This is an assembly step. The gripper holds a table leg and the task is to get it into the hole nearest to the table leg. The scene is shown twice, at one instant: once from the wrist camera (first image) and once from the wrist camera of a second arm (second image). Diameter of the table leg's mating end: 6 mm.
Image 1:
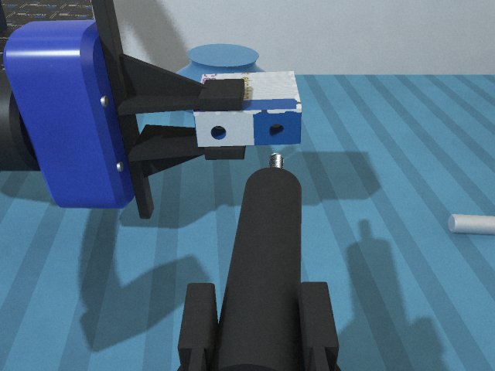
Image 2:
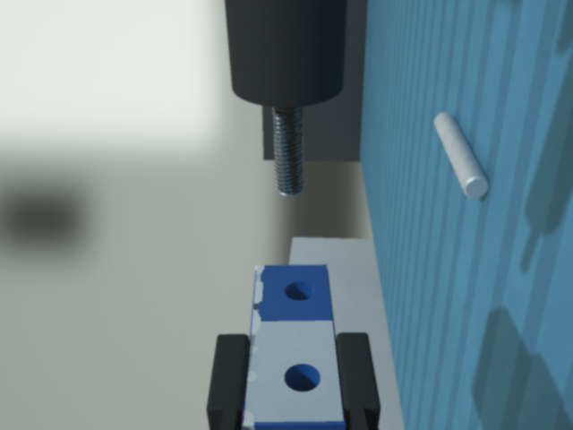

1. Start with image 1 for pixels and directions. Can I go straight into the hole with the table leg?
No. Tilt the table leg's tail end 6° right, pivoting on its tip. Shift the table leg 1.3 mm right and 2.2 mm farther from the camera. Then guide it straight in.
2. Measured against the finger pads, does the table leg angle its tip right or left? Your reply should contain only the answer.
Right
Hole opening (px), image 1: (276, 130)
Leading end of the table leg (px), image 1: (276, 158)
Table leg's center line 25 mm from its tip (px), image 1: (272, 193)
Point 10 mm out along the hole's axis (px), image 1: (277, 141)
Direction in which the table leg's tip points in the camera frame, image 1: [0.10, -0.56, 0.82]
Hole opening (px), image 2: (299, 290)
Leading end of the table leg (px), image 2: (289, 189)
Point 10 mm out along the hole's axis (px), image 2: (299, 257)
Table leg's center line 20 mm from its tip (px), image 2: (287, 101)
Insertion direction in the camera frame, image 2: [0.01, 0.86, 0.50]
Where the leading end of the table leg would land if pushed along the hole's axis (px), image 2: (291, 294)
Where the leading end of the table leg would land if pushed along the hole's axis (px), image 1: (273, 127)
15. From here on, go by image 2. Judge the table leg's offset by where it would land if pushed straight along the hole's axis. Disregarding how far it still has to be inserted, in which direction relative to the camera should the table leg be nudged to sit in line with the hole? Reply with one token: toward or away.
away
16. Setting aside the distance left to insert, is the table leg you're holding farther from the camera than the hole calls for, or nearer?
Nearer
